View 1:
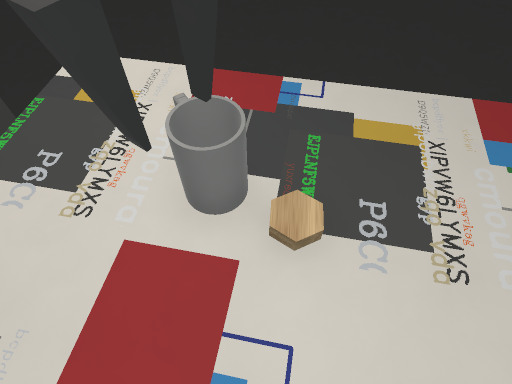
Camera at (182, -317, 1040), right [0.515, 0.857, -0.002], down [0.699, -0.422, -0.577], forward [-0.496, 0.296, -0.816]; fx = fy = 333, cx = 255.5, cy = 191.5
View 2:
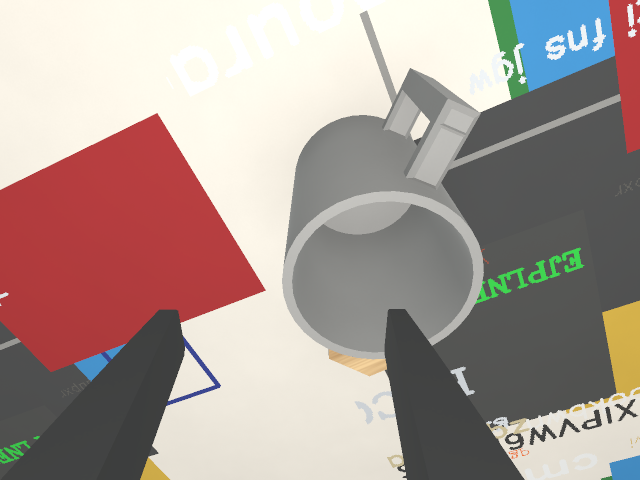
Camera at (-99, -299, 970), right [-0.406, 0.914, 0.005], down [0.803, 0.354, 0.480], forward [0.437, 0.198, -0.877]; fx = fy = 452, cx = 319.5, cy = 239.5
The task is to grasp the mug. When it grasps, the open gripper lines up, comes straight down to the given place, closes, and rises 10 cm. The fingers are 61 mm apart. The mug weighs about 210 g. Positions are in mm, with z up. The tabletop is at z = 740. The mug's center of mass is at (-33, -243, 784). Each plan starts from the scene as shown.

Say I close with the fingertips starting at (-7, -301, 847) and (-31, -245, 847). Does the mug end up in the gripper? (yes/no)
no

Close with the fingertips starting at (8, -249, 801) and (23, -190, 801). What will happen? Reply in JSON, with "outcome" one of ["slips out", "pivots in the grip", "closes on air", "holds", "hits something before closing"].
{"outcome": "hits something before closing"}

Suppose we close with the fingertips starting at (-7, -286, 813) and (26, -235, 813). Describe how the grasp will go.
It slips out as the fingers close.

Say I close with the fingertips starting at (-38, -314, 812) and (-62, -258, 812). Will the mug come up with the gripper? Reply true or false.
false

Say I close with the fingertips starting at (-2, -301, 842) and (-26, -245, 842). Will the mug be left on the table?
Yes

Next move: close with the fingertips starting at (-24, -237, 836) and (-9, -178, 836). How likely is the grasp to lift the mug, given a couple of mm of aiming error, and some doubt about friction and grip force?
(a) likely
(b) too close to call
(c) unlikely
b
